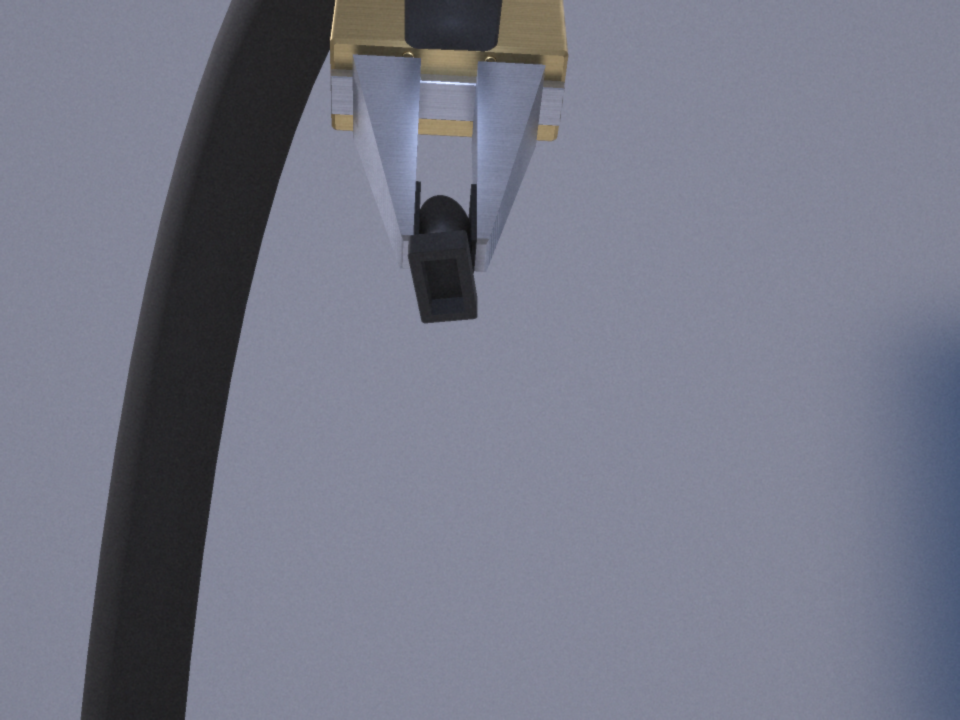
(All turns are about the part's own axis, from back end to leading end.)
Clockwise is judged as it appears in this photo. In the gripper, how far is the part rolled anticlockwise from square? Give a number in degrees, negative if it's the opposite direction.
11

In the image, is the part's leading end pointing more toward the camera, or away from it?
toward

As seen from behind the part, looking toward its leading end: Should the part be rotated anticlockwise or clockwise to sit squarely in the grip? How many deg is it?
anticlockwise, 11°

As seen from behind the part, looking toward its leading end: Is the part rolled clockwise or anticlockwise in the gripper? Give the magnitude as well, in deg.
clockwise, 11°

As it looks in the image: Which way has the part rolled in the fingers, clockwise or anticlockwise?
anticlockwise
